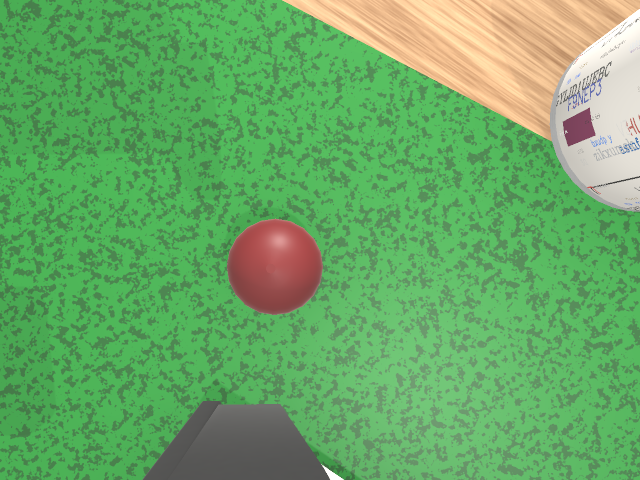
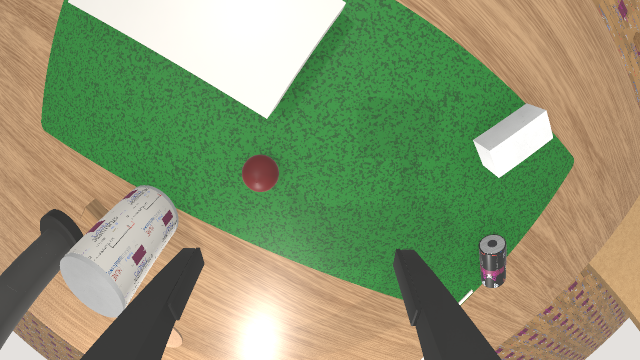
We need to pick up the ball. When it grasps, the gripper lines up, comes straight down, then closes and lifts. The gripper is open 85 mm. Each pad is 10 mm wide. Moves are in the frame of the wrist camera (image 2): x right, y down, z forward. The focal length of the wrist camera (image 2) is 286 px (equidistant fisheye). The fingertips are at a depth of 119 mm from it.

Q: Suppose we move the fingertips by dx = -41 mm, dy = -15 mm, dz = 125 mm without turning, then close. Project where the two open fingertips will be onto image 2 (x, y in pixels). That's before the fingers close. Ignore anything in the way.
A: [214, 201] and [309, 201]

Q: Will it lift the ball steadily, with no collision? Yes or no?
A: No
